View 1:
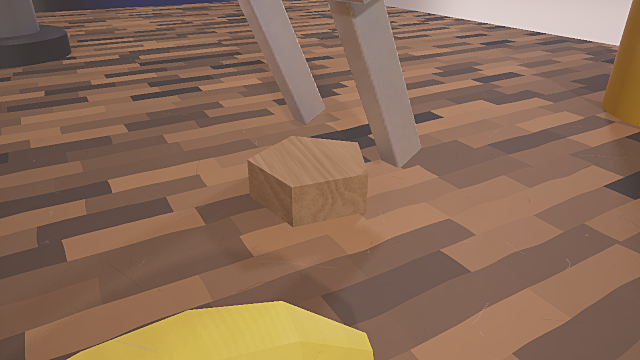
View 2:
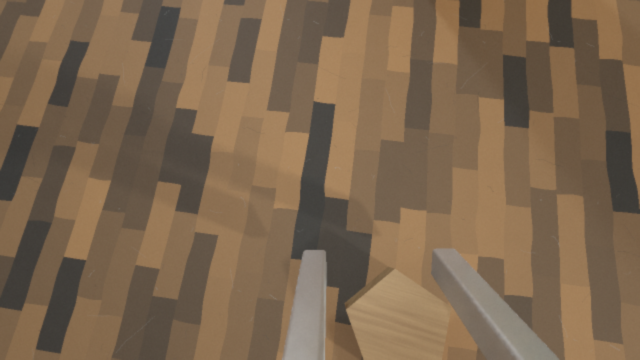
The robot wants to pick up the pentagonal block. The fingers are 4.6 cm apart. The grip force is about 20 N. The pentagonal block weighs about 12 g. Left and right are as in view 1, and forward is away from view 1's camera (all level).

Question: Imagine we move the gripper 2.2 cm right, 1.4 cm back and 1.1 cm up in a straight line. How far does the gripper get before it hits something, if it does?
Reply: All the way
